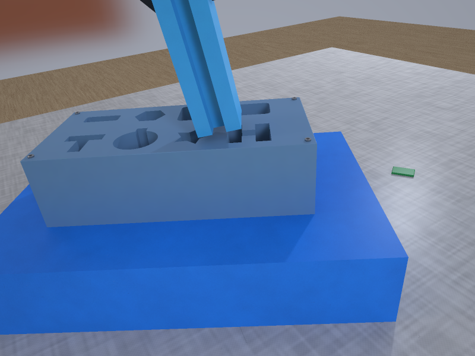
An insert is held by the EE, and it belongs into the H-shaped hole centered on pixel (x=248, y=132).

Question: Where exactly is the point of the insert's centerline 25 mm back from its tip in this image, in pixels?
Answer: (211, 92)

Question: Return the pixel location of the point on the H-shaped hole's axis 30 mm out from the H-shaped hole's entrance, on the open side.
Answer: (245, 93)

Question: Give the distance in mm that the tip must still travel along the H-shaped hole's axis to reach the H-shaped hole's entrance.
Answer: 6.9 mm

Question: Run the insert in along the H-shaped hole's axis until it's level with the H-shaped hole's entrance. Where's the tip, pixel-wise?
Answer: (221, 131)

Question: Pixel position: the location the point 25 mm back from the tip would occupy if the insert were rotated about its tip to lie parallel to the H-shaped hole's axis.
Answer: (217, 91)

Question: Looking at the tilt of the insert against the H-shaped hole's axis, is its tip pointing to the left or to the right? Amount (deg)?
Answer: 9° right

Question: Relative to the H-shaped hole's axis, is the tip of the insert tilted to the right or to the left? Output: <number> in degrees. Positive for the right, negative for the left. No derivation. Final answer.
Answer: 9

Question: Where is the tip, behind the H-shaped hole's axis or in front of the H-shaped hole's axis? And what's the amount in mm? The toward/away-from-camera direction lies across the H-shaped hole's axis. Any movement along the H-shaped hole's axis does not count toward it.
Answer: 6.4 mm behind

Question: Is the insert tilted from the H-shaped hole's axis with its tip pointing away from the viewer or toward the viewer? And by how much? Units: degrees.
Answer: 4° away
